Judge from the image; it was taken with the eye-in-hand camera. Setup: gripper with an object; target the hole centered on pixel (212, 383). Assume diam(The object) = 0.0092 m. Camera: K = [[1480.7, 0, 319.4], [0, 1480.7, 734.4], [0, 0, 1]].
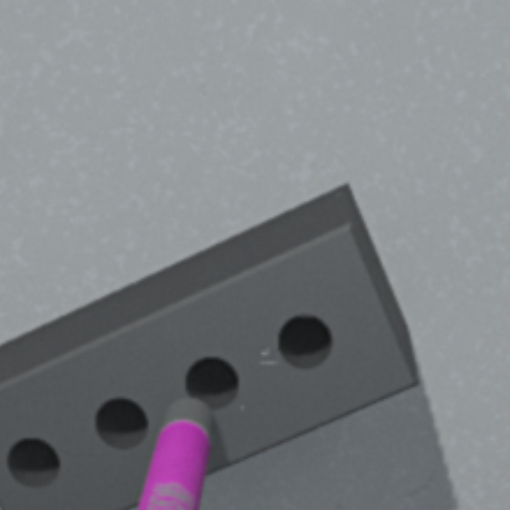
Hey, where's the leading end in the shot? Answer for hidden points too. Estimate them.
[189, 421]
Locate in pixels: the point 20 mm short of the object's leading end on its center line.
[180, 459]
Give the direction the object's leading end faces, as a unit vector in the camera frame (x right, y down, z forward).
[0.00, -0.50, 0.86]
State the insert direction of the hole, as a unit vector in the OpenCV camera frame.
[0.00, -0.50, 0.86]
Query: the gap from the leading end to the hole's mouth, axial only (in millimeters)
1.9
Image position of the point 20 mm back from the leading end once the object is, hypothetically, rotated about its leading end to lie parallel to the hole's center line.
[180, 459]
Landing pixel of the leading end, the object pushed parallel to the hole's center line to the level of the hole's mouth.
[190, 417]
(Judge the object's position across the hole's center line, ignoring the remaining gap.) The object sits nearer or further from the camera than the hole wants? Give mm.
Further, 7.1 mm.
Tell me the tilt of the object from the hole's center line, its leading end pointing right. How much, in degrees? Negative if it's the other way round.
0
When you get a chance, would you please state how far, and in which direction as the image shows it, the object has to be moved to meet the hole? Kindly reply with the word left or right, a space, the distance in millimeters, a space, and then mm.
right 2.4 mm
